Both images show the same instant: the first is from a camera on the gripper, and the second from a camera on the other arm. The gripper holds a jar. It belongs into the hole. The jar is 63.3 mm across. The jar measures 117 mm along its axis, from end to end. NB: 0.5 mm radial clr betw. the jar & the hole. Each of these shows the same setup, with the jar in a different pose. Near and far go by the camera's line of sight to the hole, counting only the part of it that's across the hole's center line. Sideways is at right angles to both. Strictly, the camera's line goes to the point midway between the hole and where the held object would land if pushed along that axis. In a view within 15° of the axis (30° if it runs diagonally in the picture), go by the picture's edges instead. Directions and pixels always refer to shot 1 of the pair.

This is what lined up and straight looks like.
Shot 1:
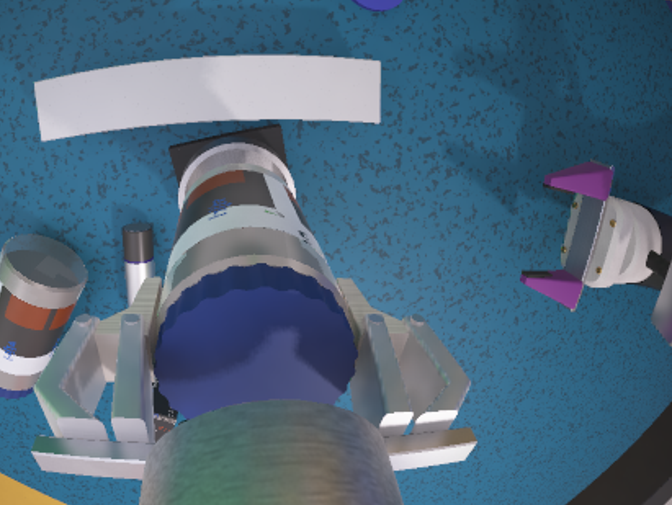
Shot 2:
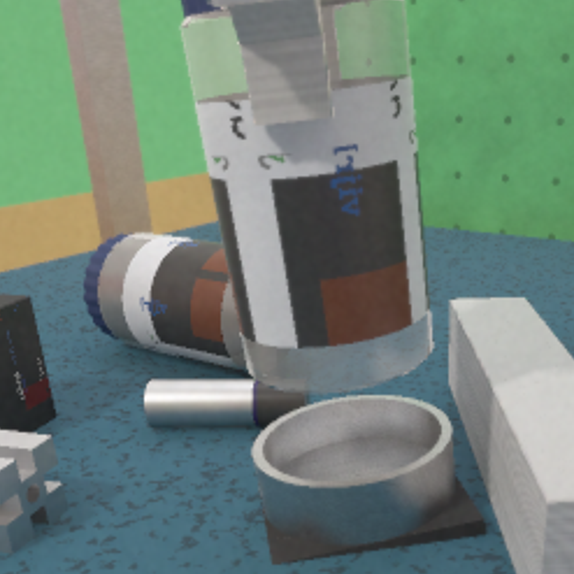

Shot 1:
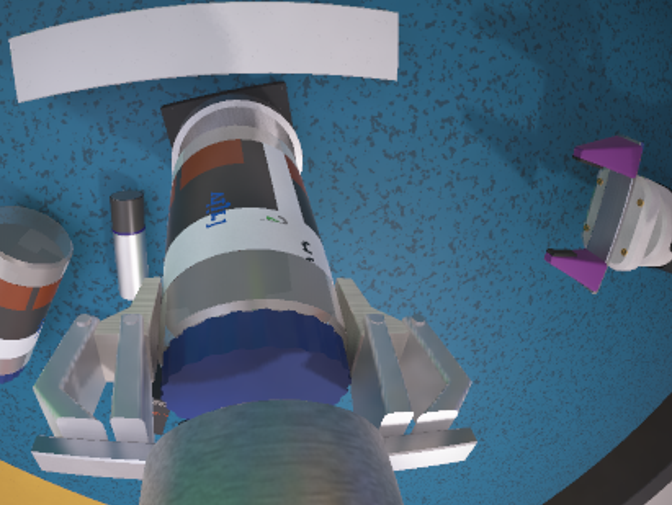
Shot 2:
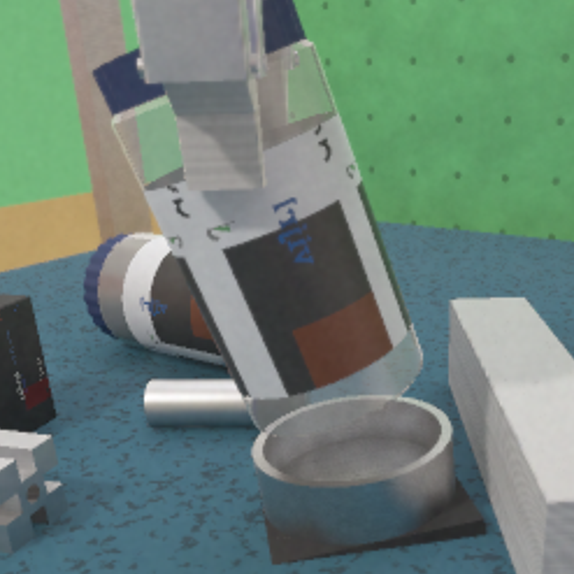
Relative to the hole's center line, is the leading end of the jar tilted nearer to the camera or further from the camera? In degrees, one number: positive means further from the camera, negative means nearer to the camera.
-13
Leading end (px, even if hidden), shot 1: (235, 178)

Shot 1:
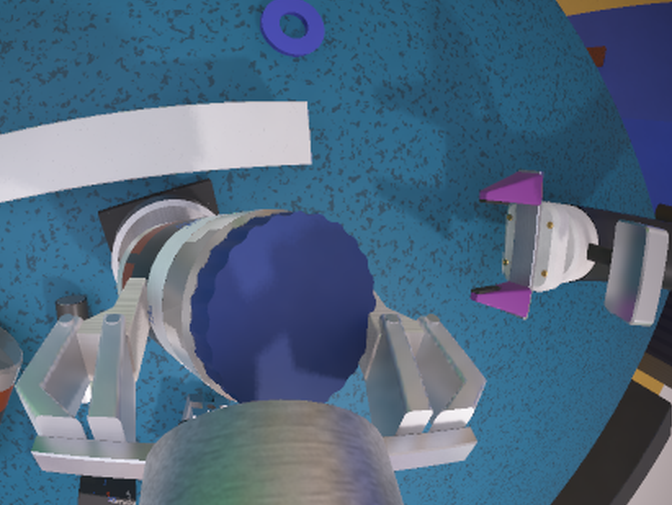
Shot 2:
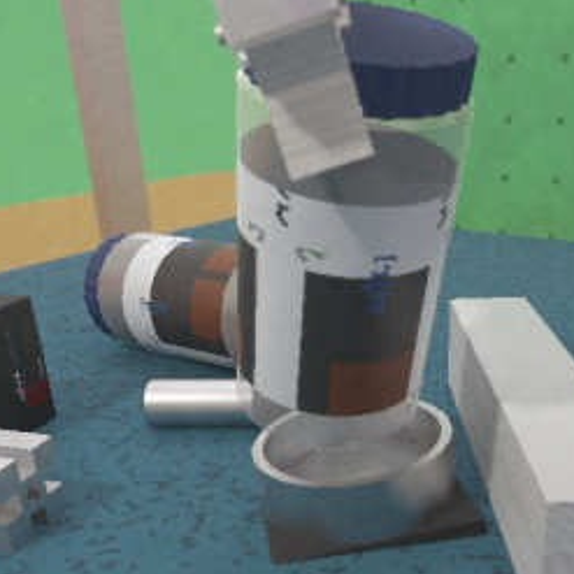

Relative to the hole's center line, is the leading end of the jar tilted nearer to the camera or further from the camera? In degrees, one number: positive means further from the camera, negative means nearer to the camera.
10
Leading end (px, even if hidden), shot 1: (173, 280)

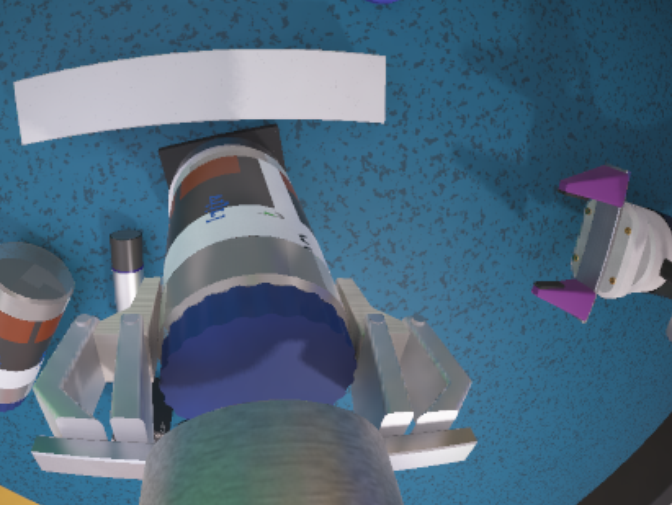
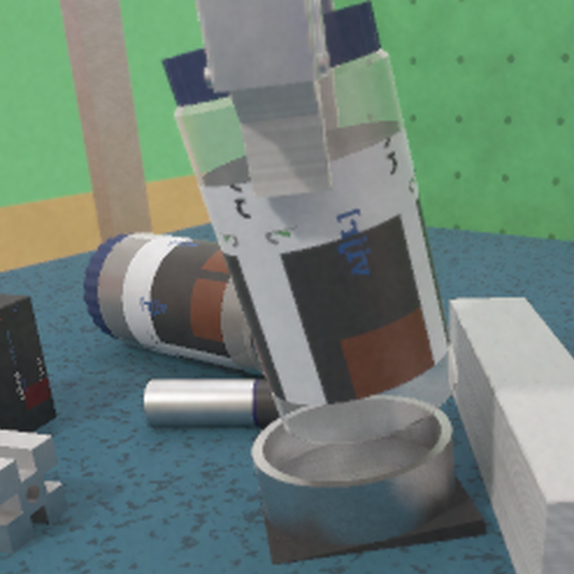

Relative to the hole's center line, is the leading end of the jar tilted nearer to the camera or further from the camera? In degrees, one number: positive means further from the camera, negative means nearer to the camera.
-8
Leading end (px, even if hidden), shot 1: (232, 200)

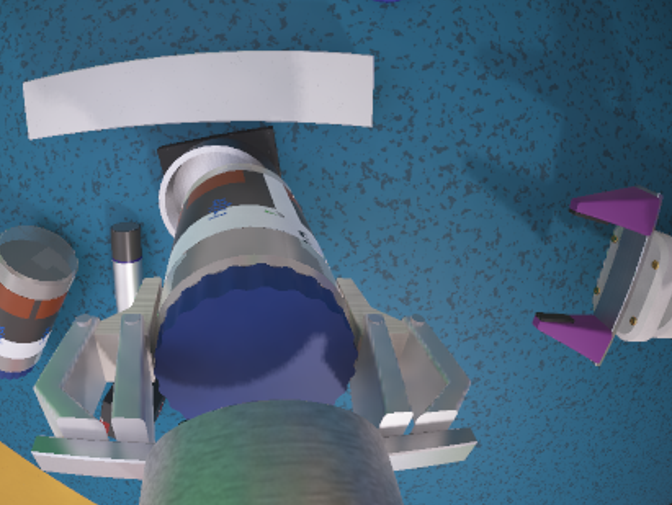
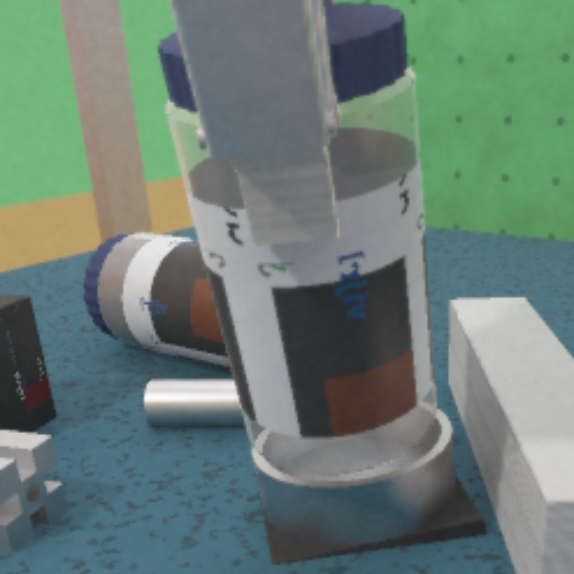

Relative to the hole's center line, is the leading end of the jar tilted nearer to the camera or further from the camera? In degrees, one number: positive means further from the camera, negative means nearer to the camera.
4
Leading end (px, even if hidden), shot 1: (239, 218)

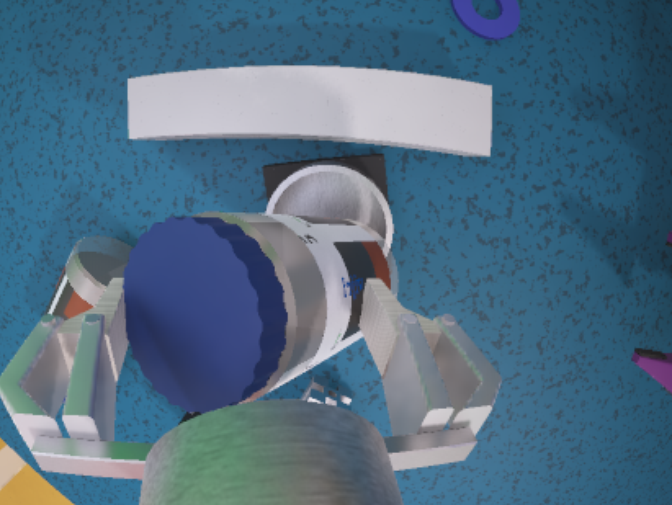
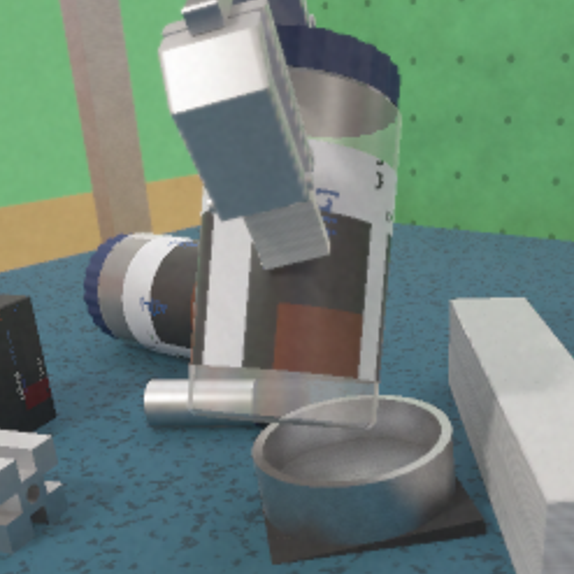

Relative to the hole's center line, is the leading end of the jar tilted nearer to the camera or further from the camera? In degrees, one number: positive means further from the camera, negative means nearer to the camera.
13
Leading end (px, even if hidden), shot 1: (342, 278)
